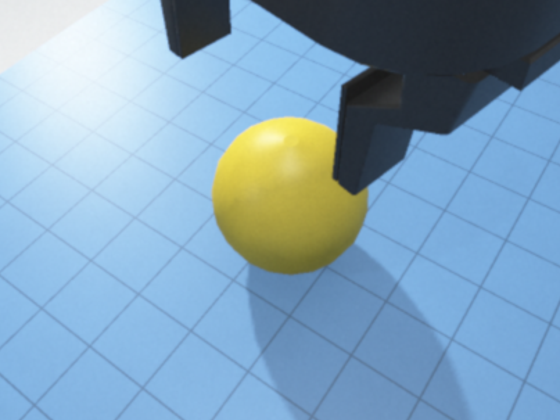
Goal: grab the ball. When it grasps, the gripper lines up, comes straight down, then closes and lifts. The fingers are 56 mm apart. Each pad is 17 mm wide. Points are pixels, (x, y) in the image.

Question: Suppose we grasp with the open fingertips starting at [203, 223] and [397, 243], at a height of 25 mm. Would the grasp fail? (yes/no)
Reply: no
